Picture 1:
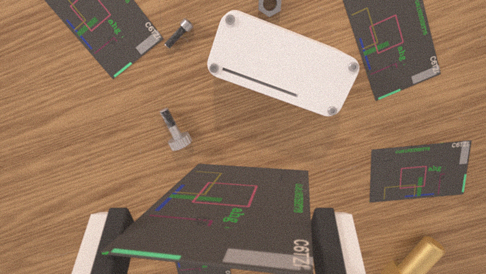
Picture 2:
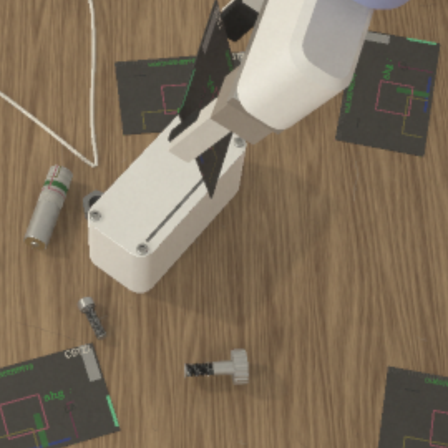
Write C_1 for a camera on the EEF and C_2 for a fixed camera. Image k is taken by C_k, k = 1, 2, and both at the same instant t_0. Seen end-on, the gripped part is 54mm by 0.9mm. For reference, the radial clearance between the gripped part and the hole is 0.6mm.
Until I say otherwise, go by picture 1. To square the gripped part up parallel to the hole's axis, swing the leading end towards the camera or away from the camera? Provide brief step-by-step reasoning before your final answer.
Leading end at (252, 167)
50 mm back along its center line: (231, 207)
If it were straight, that would be at (255, 232)
The difference has a component of 24.3 px towards the camera
At about 2.41 px/mm, that's 24.3 / 2.41 = 10.1 mm
Its back end leans asin(10.1 / 50) = 12° that way, so its leading end points away from the camera
Answer: towards
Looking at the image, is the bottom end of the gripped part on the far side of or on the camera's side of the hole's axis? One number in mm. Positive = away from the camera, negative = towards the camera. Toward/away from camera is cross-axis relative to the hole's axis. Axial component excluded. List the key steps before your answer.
Picture 1: leading end at (252, 167), hole at (260, 82)
Picture 2: leading end at (227, 148), hole at (178, 206)
Let g be the gap along the axis, d the offset away from picture 1's camera, and s the offset to the right in picture 1
s ≈ -10.5 mm
In picture 1 it looks 39.1 mm out along the axis: 0.23 g + 0.97 d + 0.09 s = 39.1
In picture 2 it looks 29.8 mm out along the axis: 0.51 g - 0.09 d + 0.86 s = 29.8
Solving: g = 80.1 mm, d = 22.3 mm
Answer: 22.3
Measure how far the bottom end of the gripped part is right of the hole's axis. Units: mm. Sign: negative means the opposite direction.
-10.5
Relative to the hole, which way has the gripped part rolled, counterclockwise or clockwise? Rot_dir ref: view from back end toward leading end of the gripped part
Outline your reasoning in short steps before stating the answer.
Across its leading end, its midline runs from (201, 164) to (305, 171)
Matched to the hole, that would run from (204, 147) to (301, 188)
So it's rolled about 20° counterclockwise
Answer: counterclockwise
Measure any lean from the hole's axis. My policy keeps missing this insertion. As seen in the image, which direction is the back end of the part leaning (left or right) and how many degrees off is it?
Left, 8 degrees
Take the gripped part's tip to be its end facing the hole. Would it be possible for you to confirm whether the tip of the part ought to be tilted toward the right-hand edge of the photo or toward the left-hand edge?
It ought to be tilted toward the left-hand edge.
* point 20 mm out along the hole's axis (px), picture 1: (262, 89)
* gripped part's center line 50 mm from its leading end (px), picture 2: (211, 97)
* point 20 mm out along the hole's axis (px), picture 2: (179, 187)
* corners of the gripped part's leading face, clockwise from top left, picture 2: (241, 101), (243, 101), (212, 196), (211, 195)
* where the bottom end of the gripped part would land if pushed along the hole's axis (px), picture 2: (215, 230)
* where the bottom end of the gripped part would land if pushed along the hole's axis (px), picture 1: (249, 115)
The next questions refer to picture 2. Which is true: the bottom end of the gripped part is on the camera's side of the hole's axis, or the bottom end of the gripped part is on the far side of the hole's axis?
camera's side
